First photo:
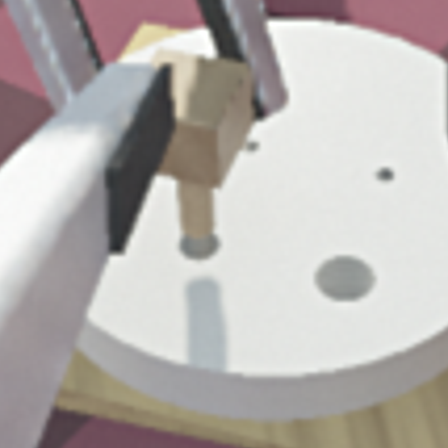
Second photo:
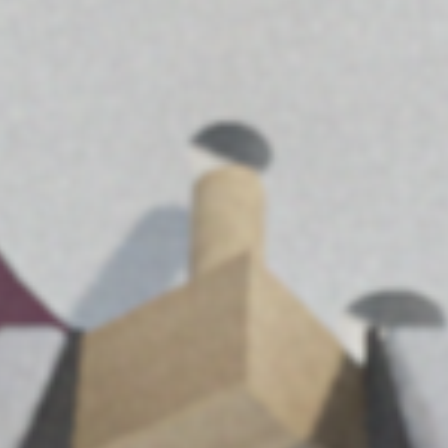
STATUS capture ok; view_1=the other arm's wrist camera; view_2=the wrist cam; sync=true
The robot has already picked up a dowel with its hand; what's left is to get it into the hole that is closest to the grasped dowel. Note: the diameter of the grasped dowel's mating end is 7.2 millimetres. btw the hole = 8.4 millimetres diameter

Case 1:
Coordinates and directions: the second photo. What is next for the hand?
It's lined up and straight, so guide it straight in.

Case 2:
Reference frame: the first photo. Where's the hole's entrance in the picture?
(199, 244)

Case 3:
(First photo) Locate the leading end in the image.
(197, 224)

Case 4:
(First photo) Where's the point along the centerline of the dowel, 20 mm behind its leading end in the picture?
(191, 146)

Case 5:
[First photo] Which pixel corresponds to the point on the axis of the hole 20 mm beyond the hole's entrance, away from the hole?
(193, 169)

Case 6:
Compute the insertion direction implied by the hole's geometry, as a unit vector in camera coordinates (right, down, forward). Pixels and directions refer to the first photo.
[0.00, 0.76, 0.64]

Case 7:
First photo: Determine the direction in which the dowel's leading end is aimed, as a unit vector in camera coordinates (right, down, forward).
[0.00, 0.76, 0.64]

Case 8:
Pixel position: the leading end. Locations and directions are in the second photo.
(228, 194)

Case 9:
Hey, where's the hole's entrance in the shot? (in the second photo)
(229, 154)

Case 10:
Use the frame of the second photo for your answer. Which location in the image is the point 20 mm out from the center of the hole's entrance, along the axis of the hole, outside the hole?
(226, 304)

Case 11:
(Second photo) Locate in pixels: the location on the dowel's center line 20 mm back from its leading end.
(225, 352)

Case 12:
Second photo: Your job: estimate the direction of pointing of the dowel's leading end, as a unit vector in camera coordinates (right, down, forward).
[0.01, -0.73, 0.68]

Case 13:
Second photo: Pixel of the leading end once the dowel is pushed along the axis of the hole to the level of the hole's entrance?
(229, 154)

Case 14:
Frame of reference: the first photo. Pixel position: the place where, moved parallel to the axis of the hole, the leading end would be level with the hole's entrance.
(199, 244)
